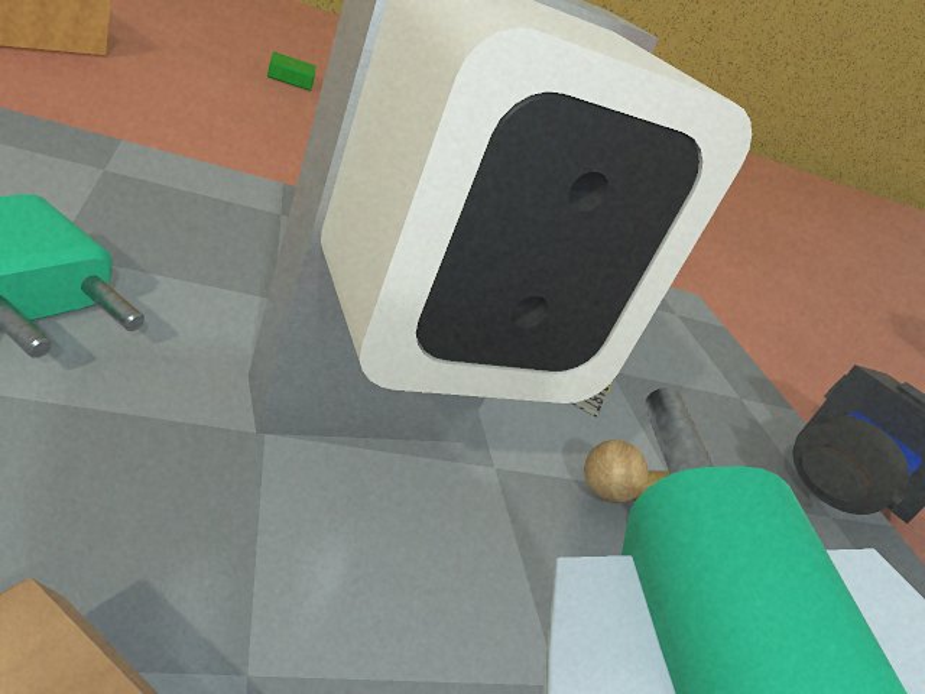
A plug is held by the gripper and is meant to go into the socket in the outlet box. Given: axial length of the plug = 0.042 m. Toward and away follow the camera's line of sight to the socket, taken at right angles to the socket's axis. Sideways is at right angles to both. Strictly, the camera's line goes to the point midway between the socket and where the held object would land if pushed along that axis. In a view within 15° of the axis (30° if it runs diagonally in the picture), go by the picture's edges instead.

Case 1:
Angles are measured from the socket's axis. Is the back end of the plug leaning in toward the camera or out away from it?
toward

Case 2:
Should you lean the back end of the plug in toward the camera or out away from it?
away

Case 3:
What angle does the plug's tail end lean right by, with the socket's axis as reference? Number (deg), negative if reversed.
-10.7

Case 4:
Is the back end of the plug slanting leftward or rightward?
It slants leftward.

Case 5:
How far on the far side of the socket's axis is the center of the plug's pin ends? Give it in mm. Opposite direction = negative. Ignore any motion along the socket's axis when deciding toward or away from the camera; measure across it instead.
+14.7

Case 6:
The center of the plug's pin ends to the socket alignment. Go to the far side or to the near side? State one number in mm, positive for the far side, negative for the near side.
-14.7

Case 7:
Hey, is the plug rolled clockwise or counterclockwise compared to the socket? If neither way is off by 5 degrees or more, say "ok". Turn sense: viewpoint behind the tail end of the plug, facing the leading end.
counterclockwise

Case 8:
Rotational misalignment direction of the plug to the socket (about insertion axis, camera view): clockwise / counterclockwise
counterclockwise

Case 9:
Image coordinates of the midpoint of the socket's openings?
(557, 255)

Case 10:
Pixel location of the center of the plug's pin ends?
(650, 459)

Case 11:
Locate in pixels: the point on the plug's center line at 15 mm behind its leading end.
(685, 556)

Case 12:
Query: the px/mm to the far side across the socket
5.6

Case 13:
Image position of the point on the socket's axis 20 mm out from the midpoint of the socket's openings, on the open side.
(629, 343)

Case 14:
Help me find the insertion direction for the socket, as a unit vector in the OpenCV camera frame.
[-0.31, -0.60, 0.73]

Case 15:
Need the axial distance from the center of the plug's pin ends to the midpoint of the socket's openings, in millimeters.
24.8

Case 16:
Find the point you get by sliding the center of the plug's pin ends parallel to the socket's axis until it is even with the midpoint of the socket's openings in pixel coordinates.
(567, 340)

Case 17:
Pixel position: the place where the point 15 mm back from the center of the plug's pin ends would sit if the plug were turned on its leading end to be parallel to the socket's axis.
(720, 558)

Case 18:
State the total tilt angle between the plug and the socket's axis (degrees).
17.3
